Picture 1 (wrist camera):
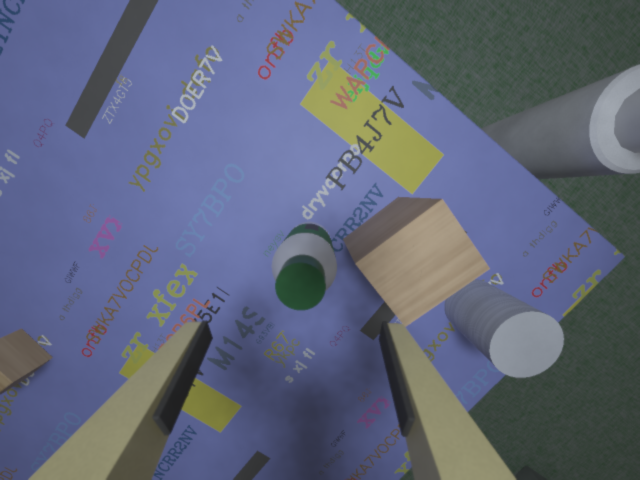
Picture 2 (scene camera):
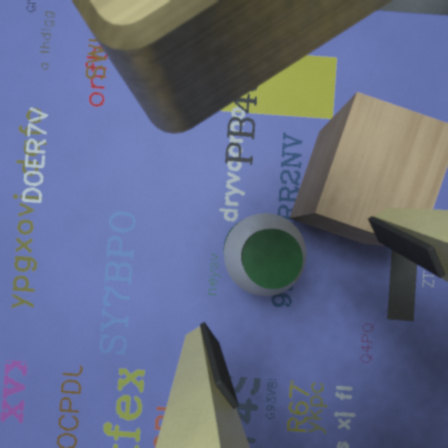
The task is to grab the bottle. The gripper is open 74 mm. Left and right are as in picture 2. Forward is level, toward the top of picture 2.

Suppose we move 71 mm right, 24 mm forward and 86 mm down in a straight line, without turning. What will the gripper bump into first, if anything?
The bottle
